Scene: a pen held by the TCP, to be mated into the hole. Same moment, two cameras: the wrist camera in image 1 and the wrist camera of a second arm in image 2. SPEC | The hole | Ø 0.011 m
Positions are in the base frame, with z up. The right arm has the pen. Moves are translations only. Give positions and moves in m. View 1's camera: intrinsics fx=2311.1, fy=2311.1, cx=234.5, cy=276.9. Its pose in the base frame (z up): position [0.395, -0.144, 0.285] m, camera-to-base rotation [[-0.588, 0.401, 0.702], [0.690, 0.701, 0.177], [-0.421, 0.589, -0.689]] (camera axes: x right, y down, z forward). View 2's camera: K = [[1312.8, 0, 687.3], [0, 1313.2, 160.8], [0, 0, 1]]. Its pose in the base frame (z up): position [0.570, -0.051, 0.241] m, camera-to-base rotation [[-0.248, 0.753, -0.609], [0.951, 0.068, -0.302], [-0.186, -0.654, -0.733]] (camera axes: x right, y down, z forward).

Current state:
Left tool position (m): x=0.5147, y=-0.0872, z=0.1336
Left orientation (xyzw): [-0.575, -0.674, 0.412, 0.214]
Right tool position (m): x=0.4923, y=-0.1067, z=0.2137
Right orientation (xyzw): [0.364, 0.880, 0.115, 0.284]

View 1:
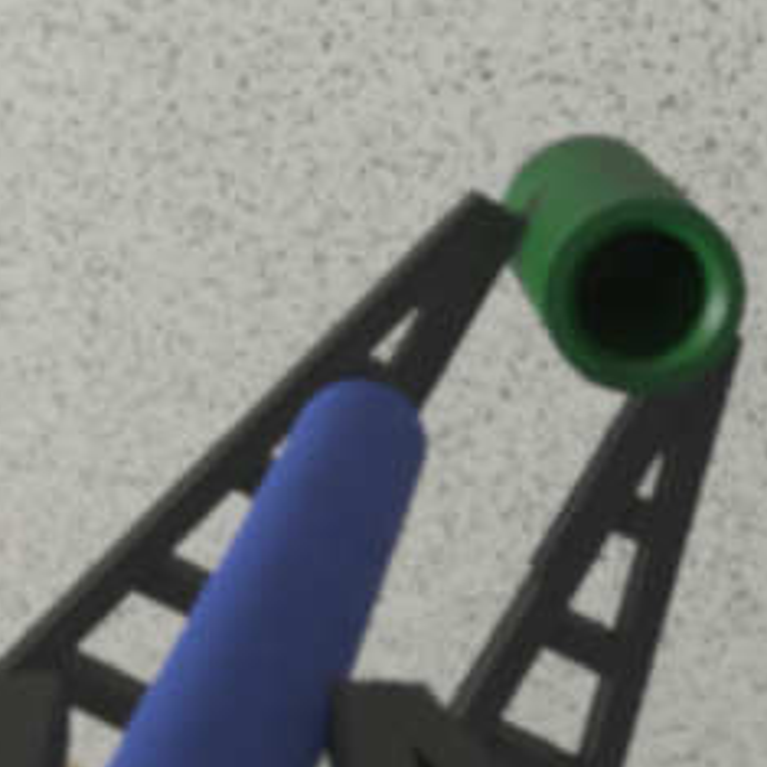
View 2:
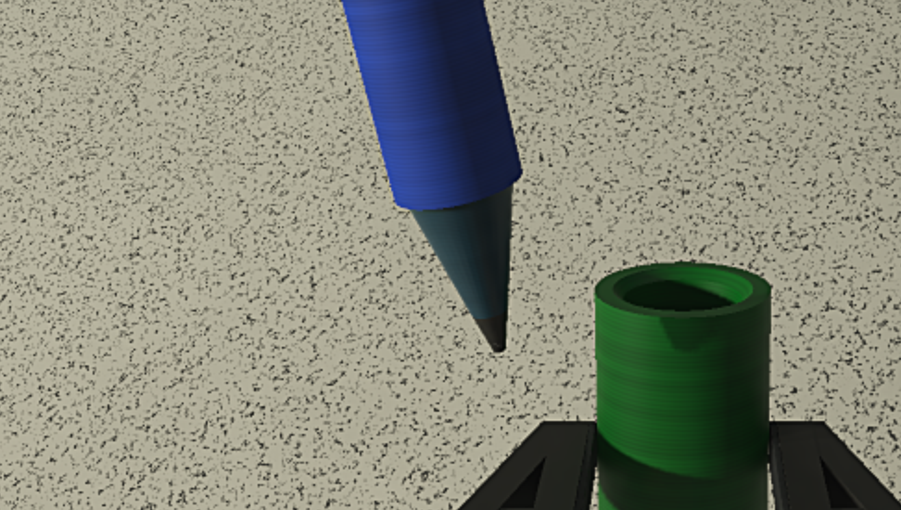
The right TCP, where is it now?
x=0.4923, y=-0.1067, z=0.2137
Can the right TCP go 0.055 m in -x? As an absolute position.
x=0.4373, y=-0.1067, z=0.2137
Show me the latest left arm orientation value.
[-0.575, -0.674, 0.412, 0.214]
